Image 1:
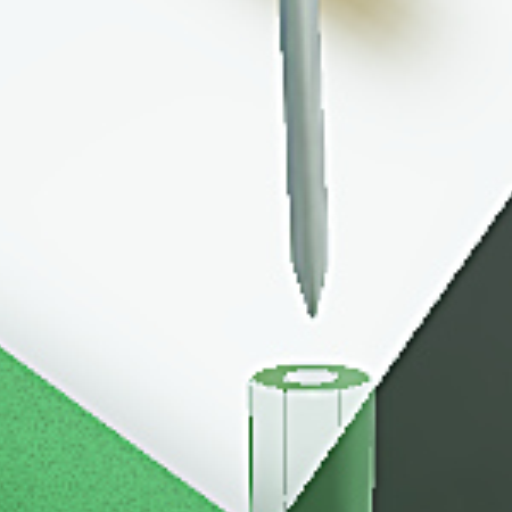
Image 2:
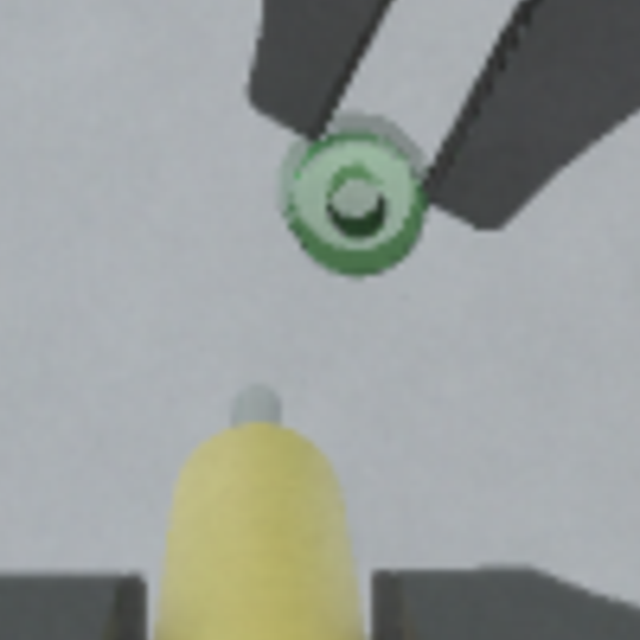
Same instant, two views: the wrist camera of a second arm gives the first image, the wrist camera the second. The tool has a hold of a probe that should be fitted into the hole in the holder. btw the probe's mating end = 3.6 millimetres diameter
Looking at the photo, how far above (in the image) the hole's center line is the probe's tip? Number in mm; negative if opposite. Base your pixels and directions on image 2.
-14.1

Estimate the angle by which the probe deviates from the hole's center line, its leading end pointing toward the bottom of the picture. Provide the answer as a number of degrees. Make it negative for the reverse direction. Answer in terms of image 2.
-1.9

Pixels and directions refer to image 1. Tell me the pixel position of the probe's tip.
(312, 319)

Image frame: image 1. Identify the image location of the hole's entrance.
(311, 376)

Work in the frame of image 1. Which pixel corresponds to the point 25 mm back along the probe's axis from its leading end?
(300, 50)

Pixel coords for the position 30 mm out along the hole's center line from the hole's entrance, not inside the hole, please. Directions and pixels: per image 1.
(310, 7)

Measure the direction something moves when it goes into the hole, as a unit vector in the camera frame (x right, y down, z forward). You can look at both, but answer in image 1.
[0.00, 0.95, 0.30]

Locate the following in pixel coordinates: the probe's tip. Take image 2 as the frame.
(256, 396)

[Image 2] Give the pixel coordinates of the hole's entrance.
(357, 209)

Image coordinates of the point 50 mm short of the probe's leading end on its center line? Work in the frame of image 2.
(258, 545)

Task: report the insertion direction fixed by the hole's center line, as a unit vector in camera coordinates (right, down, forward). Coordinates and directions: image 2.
[0.05, -0.12, 0.99]

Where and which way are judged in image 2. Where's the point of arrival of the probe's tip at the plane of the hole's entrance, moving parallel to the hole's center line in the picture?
(257, 393)

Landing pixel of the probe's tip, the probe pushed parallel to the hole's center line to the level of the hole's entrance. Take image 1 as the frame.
(313, 335)
